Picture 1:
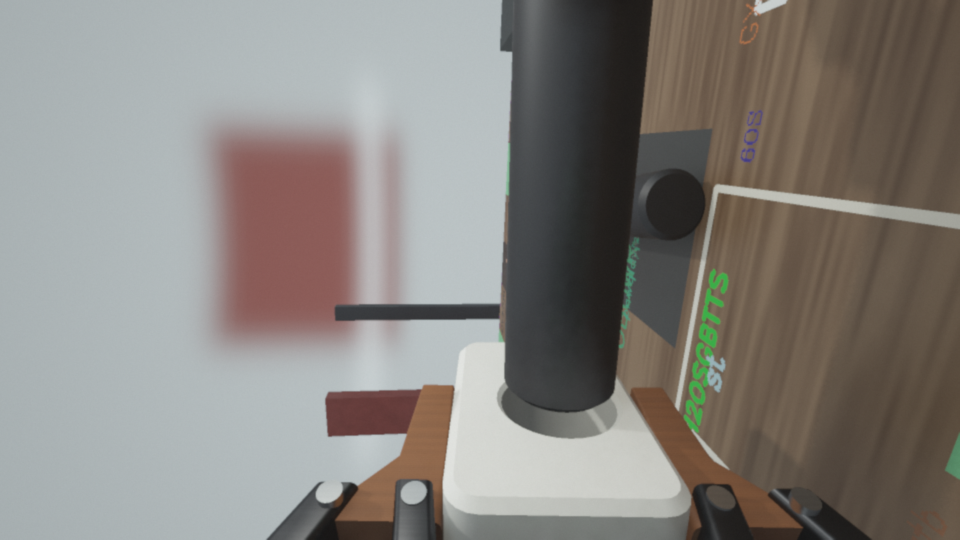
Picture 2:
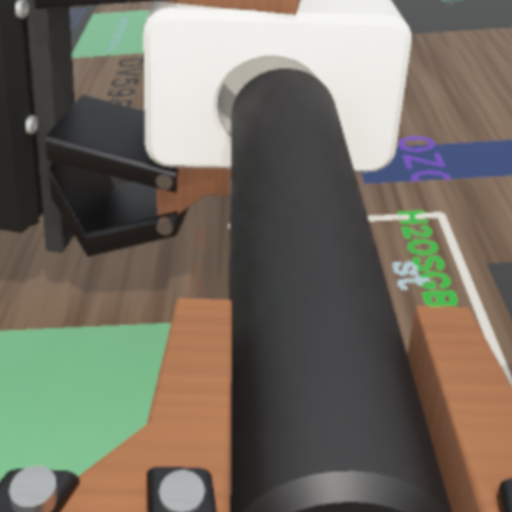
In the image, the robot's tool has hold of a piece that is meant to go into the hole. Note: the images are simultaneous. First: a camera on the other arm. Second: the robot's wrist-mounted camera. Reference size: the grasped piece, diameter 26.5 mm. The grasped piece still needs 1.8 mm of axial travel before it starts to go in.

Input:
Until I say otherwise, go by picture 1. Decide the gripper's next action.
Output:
Move the piece 3.3 mm nearer to the camera. Then slide it straight in.
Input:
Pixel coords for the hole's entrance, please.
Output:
(558, 399)
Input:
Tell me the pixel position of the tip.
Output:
(557, 385)
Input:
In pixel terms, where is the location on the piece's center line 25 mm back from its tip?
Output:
(563, 288)
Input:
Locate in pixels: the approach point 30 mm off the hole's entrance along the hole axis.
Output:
(565, 278)
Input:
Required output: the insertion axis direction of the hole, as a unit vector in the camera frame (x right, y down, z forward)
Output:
[-0.01, 0.97, 0.23]
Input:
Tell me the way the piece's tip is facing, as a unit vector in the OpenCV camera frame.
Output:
[-0.01, 0.97, 0.25]
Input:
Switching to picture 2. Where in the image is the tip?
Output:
(283, 113)
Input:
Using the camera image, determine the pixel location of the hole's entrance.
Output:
(270, 108)
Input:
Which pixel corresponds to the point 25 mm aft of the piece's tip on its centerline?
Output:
(290, 164)
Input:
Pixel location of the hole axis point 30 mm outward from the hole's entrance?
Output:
(278, 170)
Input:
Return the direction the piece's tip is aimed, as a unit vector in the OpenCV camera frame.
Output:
[0.01, -0.40, 0.92]
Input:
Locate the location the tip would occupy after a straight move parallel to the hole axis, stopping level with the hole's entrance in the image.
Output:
(282, 110)
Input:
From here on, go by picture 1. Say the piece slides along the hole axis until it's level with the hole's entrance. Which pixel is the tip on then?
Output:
(557, 392)
